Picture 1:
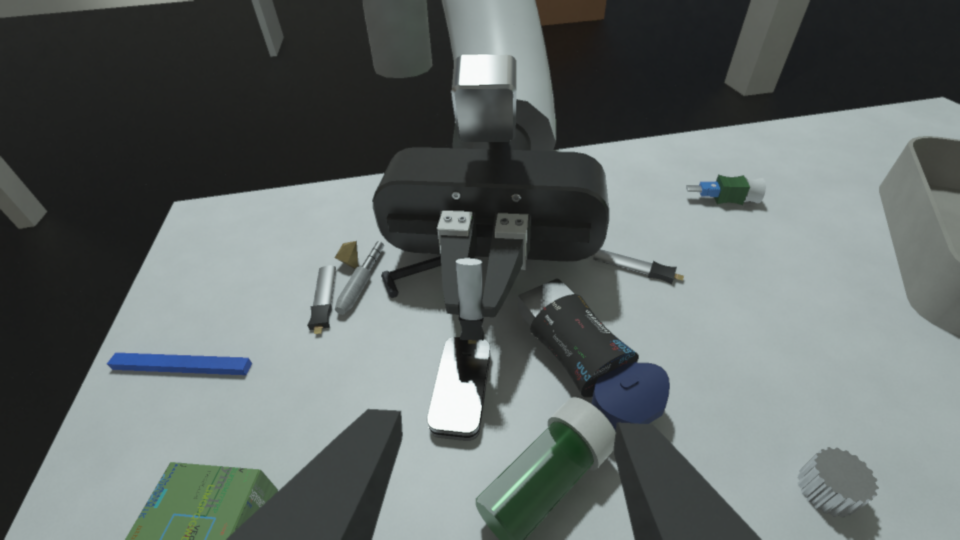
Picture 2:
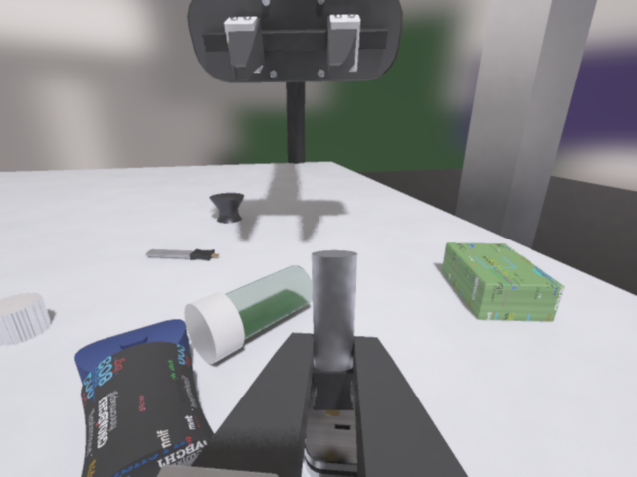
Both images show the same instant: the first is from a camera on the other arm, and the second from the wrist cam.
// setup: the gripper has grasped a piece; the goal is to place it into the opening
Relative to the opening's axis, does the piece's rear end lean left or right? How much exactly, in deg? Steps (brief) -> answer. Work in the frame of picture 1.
Tip at x=472, y=343
50 mm back along its center line: x=469, y=273
If it were straight, that would be at x=466, y=275
The difference has a component of 2.6 px right
At about 2.18 px/mm, that's 2.6 / 2.18 = 1.2 mm
Its rear end leans asin(1.2 / 50) = 1° that way, so its tip points left
Final answer: 1 deg right
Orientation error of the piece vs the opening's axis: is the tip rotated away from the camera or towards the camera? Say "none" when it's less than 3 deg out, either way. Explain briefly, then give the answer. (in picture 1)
If it were straight, the piece would be seen about 38° from end-on
It's seen about 39° from end-on
Its rear end leans 39 - 38 = 1° away from the camera, so its tip points towards the camera
Final answer: none
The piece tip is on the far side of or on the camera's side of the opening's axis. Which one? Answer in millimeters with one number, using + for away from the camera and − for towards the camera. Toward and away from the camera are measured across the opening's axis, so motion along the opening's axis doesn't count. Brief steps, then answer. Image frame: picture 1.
Picture 1: tip at x=472, y=343, opening at x=466, y=354
Picture 2: tip at x=333, y=415, opening at x=342, y=427
Let g be the gap along the axis, d the offset away from picture 1's camera, and s the offset to the right in picture 1
s ≈ 3.7 mm
In picture 1 it looks 5.5 mm out along the axis: 0.59 g + 0.81 d - 0.01 s = 5.5
In picture 2 it looks 3.0 mm out along the axis: 0.62 g - 0.76 d - 0.21 s = 3.0
Solving: g = 7.6 mm, d = 1.3 mm
Final answer: 1.3
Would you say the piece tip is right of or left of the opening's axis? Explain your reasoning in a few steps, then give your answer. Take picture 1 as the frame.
Tip at x=472, y=343, opening at x=466, y=354
Gap along the axis ≈ 7.6 mm
Pushed straight in, it lands at x=473, y=351
Its miss has a component of 6.9 px right
Scale that way ≈ 1.85 px/mm
Offset = 6.9 / 1.85 = 3.7 mm
Final answer: right
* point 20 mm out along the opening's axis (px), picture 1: x=464, y=330
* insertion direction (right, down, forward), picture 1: [0.04, 0.72, 0.69]
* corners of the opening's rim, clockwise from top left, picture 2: x=335, y=425, x=350, y=426, x=350, y=429, x=335, y=428
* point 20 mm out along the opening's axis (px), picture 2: x=345, y=380
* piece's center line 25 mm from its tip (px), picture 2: x=333, y=354
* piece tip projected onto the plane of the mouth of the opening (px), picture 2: x=332, y=432
